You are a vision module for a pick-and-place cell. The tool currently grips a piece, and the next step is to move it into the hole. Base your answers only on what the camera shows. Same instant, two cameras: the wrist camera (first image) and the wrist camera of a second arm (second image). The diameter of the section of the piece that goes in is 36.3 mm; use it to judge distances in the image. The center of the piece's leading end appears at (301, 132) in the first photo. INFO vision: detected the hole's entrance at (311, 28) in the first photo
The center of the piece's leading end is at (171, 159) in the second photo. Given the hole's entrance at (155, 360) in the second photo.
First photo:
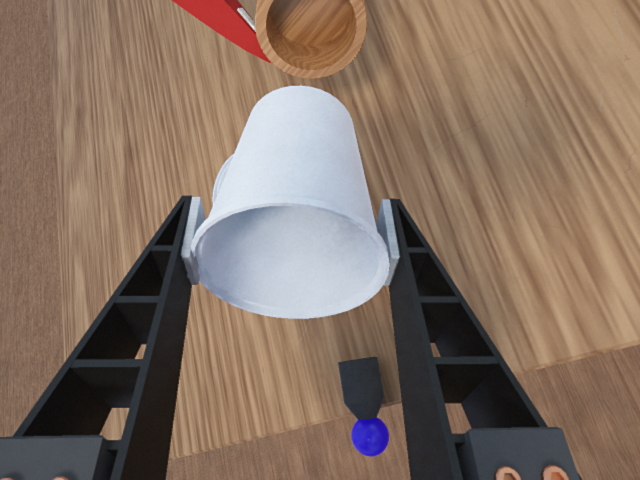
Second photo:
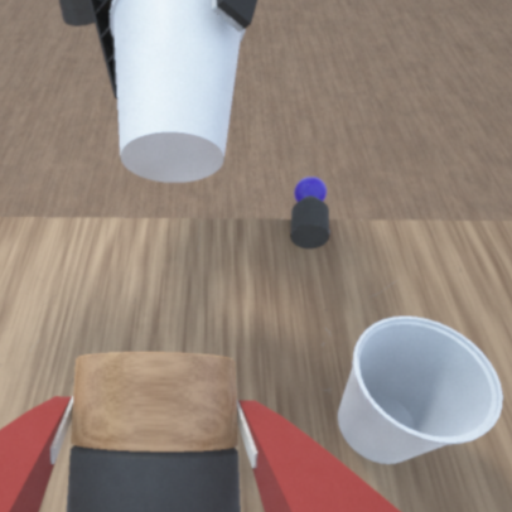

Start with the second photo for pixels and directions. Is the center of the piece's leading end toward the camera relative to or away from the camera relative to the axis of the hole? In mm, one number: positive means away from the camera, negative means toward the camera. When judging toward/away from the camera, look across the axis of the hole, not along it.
-2
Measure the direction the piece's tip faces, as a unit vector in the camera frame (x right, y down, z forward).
[-0.05, 0.97, -0.24]
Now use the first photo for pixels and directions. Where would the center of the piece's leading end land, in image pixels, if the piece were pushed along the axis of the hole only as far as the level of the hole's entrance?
(300, 33)
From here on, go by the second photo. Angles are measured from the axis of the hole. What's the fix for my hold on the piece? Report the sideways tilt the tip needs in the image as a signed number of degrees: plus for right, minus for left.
2.0°
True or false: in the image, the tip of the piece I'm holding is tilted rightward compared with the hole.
False
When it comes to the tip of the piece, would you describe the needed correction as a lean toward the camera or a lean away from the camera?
Toward
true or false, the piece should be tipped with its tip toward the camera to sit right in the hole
true
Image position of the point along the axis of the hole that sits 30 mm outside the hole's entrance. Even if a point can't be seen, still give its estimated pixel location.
(156, 268)
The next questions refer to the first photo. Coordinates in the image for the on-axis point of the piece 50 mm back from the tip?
(292, 247)
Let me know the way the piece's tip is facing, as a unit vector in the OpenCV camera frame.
[0.02, -0.78, 0.63]
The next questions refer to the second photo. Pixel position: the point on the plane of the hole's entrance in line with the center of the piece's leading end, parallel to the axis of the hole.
(171, 359)
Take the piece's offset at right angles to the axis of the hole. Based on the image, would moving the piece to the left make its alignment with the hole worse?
No
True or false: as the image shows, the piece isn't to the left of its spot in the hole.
True
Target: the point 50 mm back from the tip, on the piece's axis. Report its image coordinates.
(176, 40)
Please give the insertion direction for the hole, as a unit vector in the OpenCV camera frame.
[-0.01, 0.96, -0.28]
